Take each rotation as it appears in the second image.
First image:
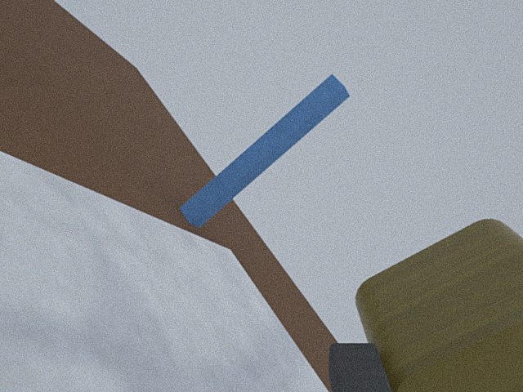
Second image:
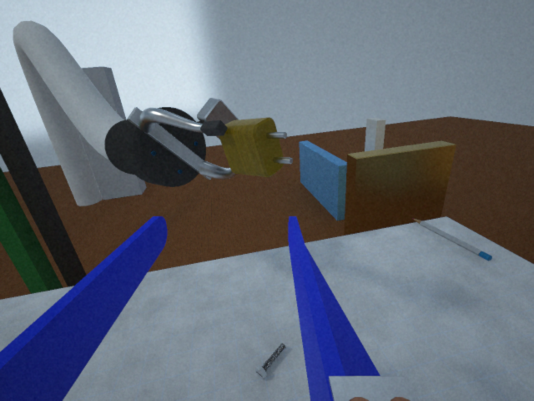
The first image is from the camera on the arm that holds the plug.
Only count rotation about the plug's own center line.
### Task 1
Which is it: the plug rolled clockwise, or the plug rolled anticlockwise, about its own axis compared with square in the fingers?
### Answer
clockwise

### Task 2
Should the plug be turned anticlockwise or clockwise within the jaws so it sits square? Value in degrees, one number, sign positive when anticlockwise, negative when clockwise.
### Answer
30.6

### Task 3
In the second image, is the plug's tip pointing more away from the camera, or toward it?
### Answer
toward
